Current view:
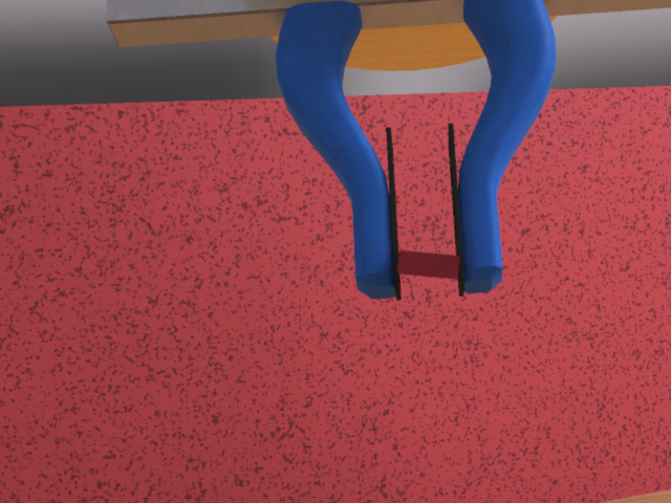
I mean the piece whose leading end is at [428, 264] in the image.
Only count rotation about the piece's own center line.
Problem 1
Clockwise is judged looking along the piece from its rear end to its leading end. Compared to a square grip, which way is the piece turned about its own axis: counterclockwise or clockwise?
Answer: counterclockwise
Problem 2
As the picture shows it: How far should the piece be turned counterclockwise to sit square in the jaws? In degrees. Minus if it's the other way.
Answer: 9
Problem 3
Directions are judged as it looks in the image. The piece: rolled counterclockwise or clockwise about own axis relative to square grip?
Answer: clockwise
